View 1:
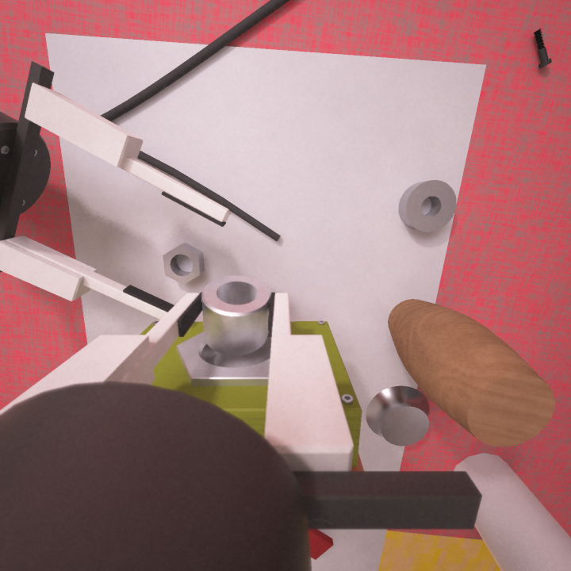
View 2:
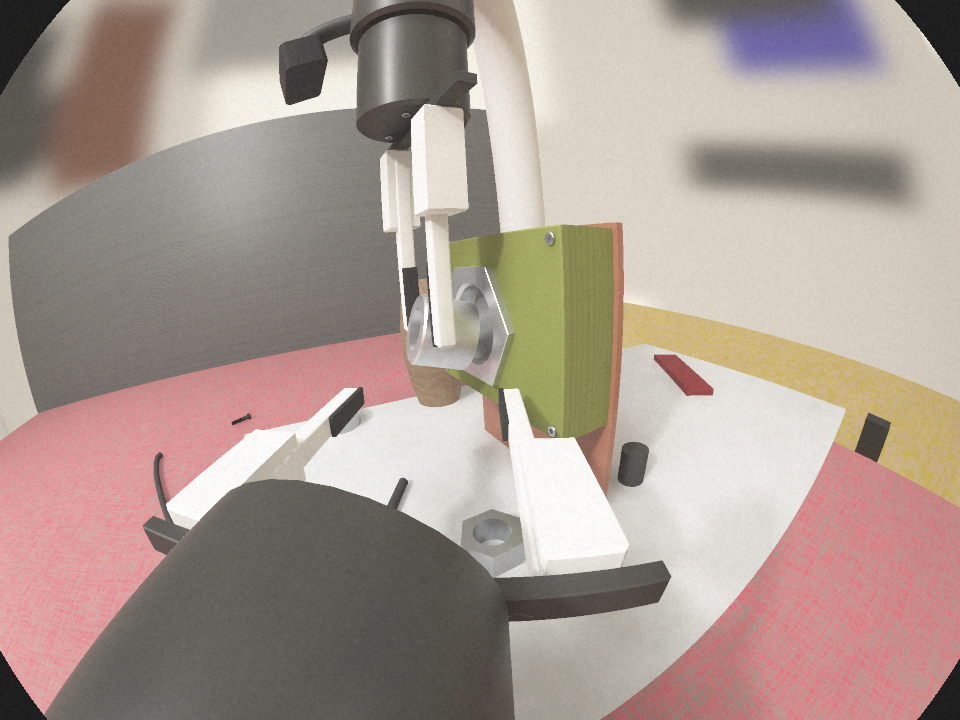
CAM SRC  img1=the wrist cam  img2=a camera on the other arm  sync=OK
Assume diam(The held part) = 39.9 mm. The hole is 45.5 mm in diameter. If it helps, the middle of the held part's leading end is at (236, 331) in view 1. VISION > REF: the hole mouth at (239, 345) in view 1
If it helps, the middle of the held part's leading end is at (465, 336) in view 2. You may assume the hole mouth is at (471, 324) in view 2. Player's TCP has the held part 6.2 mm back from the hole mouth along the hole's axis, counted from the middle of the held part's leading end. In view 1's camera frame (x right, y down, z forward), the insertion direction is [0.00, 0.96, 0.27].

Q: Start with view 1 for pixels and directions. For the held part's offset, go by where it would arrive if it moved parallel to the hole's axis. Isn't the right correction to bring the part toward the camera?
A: Yes

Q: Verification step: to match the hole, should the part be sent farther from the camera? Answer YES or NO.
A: NO
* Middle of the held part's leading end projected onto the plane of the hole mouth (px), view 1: (236, 340)
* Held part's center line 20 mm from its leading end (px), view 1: (237, 306)
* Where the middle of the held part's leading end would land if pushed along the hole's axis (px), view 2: (474, 334)

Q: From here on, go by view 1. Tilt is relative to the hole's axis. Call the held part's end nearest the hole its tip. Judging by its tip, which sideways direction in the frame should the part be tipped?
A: Right
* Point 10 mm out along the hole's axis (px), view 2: (456, 326)
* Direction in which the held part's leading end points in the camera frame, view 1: [-0.10, 0.84, 0.53]
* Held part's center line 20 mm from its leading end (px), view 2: (432, 331)

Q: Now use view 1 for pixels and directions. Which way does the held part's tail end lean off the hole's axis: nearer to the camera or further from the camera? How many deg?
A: 17.5° nearer

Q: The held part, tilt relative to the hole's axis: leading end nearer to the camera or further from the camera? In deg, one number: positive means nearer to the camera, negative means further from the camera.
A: -17.5

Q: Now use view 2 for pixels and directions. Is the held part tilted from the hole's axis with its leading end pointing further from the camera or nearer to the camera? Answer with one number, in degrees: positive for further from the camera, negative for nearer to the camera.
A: -2.1

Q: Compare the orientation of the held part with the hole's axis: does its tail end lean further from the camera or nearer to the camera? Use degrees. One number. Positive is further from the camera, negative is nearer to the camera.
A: 2.1
